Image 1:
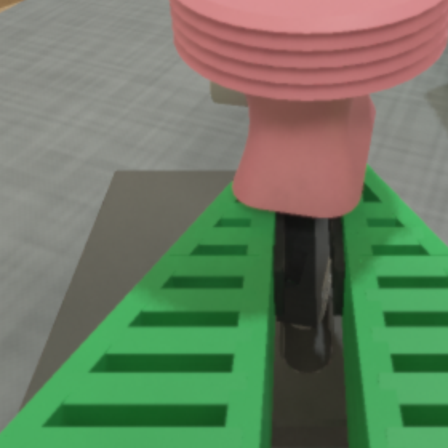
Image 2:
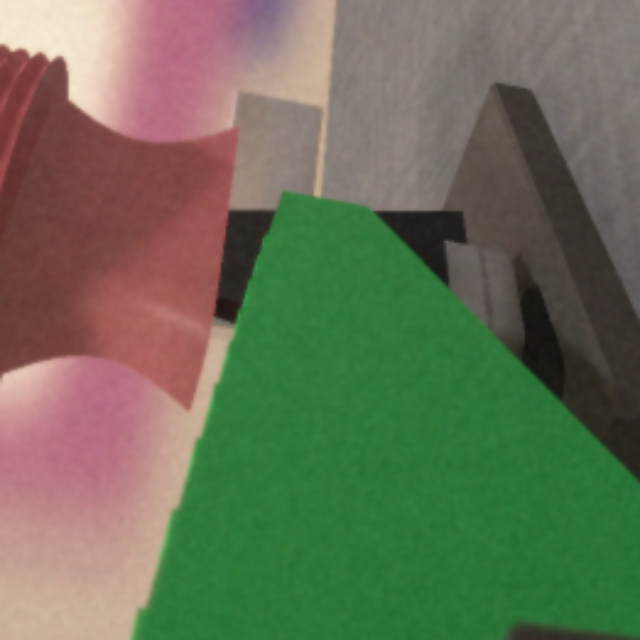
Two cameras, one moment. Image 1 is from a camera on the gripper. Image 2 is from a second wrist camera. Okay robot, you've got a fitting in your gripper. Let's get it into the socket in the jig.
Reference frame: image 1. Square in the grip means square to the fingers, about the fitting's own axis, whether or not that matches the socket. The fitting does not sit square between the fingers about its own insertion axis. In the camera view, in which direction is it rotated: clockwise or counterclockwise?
Clockwise
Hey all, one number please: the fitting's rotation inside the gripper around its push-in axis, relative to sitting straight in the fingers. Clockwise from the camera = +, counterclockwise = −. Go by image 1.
11.9°
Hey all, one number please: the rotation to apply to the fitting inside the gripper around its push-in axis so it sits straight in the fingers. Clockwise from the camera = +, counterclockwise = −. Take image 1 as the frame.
-11.9°
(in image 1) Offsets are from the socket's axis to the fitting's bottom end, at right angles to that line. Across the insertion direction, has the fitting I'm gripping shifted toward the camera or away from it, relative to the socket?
It has shifted away from the camera.
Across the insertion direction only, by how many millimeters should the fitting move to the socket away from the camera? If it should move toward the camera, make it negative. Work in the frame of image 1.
-5.6 mm
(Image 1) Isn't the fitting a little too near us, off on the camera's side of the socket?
No
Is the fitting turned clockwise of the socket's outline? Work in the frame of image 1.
Yes.
